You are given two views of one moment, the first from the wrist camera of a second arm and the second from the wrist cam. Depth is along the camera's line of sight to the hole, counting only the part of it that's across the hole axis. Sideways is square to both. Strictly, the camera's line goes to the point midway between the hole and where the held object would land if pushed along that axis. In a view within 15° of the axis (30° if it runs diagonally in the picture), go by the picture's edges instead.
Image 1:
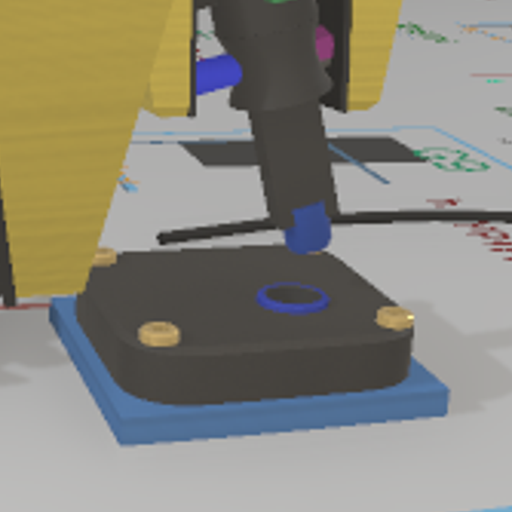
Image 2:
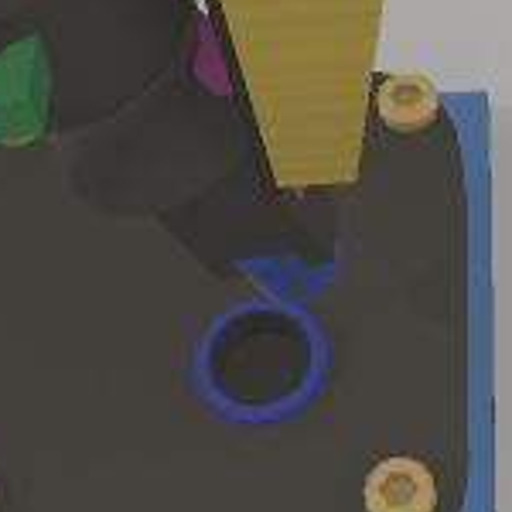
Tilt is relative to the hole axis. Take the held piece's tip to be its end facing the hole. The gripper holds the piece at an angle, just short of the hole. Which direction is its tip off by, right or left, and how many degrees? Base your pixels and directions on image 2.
Right, 14 degrees
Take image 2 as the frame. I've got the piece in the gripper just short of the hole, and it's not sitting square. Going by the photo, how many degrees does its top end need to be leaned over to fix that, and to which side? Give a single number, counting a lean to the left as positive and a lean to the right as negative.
-14°
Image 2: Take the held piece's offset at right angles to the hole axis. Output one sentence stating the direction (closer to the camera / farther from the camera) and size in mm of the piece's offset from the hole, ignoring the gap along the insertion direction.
The piece is 3.4 mm farther from the camera.
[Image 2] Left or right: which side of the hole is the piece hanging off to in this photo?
right
